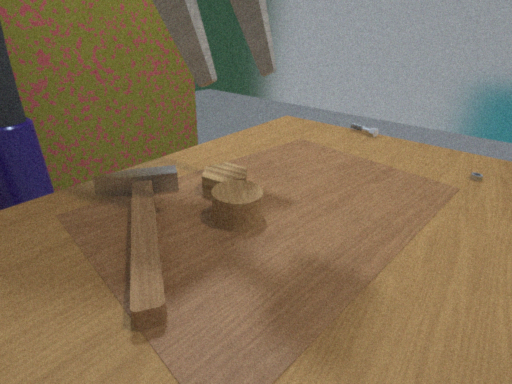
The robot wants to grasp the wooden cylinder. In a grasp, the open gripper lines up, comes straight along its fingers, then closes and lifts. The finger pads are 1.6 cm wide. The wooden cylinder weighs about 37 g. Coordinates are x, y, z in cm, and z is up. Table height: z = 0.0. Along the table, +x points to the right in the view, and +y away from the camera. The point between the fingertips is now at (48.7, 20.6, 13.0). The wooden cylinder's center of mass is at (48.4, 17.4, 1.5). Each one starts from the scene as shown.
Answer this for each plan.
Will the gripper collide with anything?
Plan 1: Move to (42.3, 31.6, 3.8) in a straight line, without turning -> No
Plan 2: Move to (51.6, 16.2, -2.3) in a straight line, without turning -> Yes
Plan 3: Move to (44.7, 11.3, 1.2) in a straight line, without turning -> Yes
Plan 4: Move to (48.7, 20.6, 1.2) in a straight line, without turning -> Yes
